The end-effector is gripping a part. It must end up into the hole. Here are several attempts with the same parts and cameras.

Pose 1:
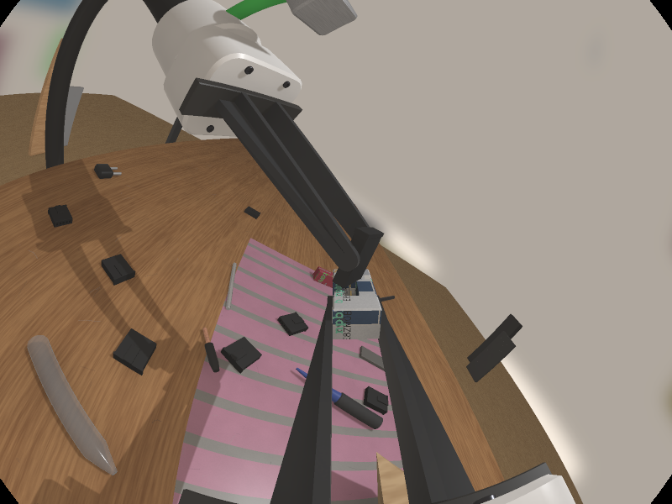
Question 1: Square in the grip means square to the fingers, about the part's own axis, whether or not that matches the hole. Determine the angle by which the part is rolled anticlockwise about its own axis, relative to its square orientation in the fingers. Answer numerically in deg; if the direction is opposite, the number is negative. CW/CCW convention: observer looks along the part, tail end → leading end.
-5
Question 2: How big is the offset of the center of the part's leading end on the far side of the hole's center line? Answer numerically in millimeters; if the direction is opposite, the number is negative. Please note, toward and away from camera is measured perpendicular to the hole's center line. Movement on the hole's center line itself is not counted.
-1.5
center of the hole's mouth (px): x=350, y=284
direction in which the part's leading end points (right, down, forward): [-0.39, 0.87, 0.29]

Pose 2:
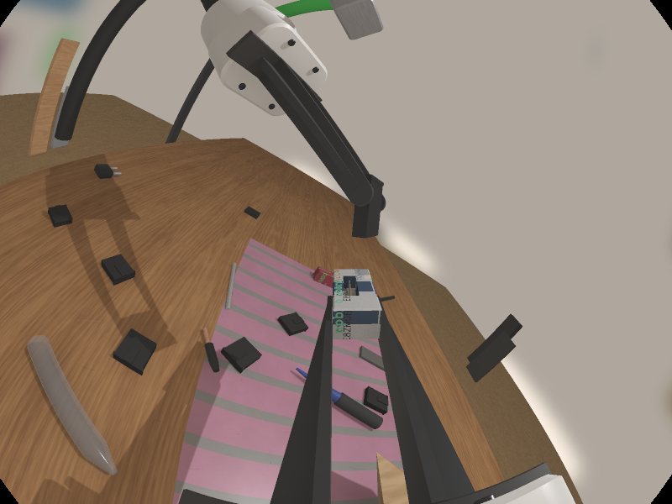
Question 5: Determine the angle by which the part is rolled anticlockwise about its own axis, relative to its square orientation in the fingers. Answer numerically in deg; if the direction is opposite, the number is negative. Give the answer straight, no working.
0
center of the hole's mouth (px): x=350, y=284
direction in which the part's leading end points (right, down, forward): [-0.09, 0.98, 0.16]

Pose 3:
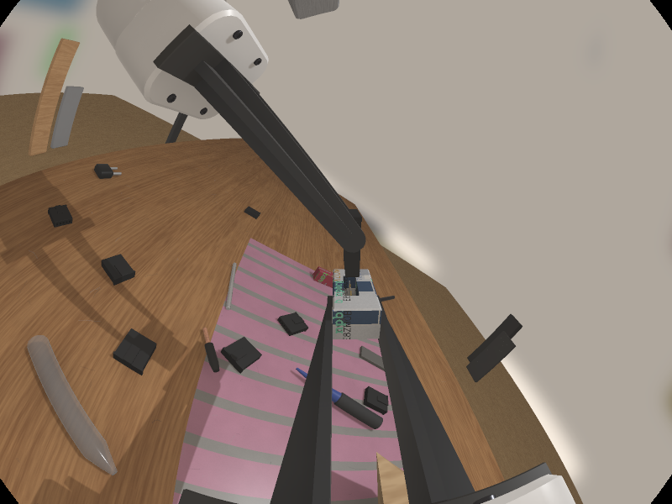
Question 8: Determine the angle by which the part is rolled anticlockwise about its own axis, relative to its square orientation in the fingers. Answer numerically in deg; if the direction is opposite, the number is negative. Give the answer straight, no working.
0
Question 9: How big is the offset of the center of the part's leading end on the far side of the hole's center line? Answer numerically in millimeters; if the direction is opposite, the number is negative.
0.0
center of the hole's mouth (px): x=350, y=284
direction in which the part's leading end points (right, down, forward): [0.00, 0.95, 0.30]
